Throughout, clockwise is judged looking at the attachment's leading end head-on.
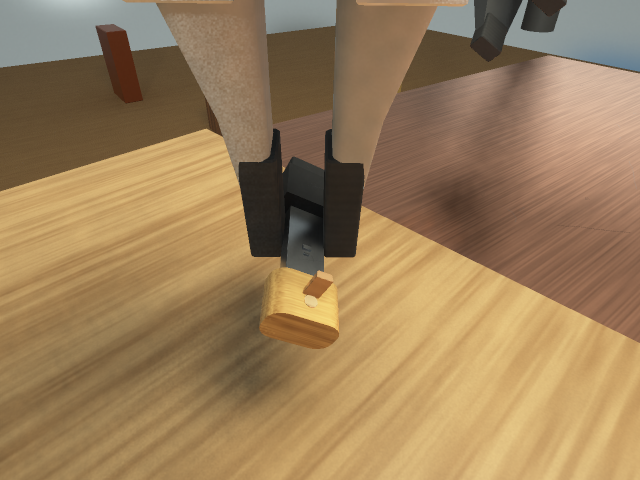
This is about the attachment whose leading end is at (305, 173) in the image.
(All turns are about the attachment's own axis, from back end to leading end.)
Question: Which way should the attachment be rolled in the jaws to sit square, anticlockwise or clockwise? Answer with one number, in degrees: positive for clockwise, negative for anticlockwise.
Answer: 27.4
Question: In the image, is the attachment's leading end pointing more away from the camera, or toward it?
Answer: away
